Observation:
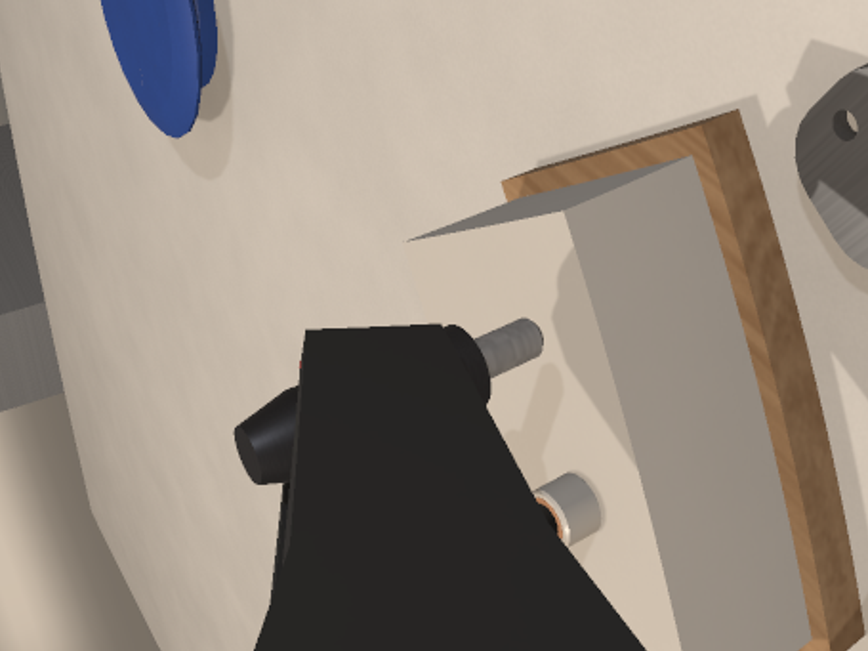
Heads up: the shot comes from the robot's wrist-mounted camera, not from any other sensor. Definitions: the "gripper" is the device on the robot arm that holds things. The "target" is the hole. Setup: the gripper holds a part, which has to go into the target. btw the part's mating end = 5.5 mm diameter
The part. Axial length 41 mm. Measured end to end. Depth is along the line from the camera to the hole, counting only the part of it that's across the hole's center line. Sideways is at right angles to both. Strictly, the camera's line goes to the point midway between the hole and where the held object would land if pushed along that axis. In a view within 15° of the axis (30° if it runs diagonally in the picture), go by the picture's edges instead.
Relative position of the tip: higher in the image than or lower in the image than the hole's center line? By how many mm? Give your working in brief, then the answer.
Tip at (534, 335), hole at (546, 521)
Gap along the axis ≈ 0.1 mm
Pushed straight in, it lands at (535, 334)
Its miss has a component of 171.5 px up in the image
Scale that way ≈ 7.26 px/mm
Offset = 171.5 / 7.26 = 23.6 mm
Answer: higher, 23.6 mm

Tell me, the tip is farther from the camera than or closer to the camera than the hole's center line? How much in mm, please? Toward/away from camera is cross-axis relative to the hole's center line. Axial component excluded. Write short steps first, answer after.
Tip at (534, 335), hole at (546, 521)
Gap along the axis ≈ 0.1 mm
Pushed straight in, it lands at (535, 334)
Its miss has a component of 71.0 px closer to the camera
Scale that way ≈ 3.68 px/mm
Offset = 71.0 / 3.68 = 19.3 mm
Answer: closer, 19.3 mm
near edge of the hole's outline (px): (555, 518)
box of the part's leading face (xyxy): [525, 321, 543, 348]
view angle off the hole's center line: 62°
